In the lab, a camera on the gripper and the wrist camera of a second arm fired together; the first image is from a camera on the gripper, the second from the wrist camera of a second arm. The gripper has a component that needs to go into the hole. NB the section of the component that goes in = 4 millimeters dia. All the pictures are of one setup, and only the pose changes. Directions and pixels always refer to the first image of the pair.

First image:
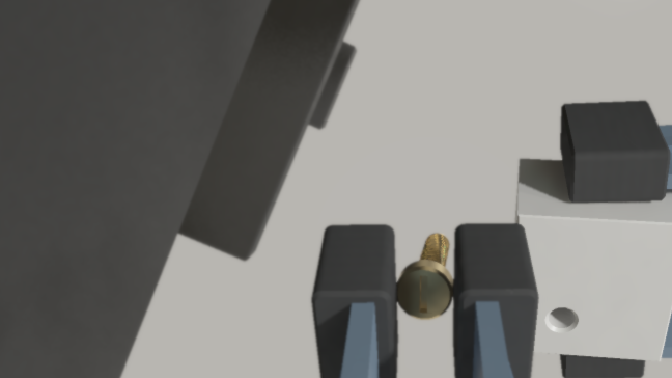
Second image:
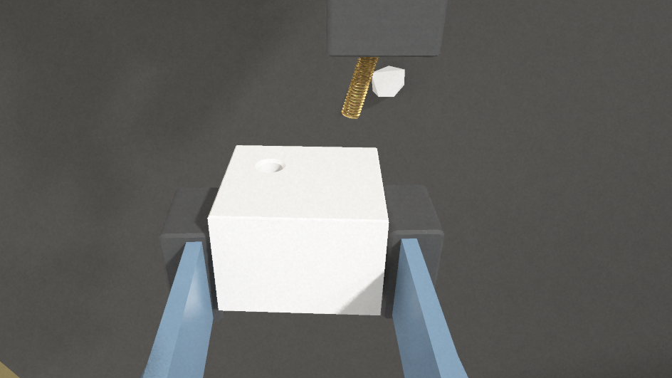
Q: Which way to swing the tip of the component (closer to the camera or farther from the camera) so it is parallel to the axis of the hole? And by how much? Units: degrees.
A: 15° closer
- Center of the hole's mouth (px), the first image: [561, 320]
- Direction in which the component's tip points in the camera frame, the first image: [0.10, -0.33, 0.94]

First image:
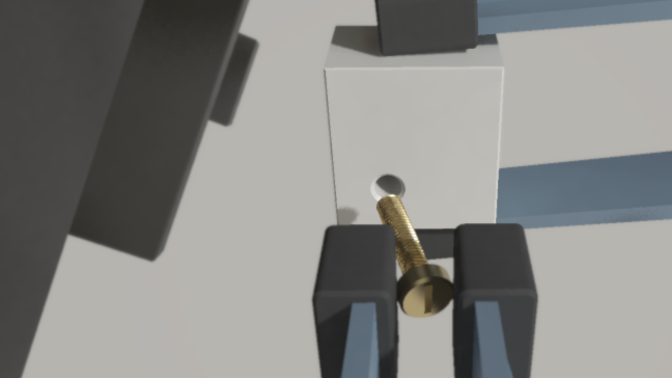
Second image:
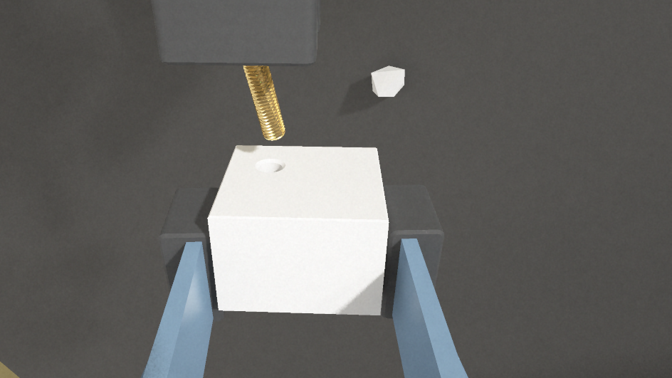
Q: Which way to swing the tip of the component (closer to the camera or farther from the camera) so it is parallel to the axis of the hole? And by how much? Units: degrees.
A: 7° farther
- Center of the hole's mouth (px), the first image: [388, 188]
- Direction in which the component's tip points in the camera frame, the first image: [-0.29, -0.66, 0.69]
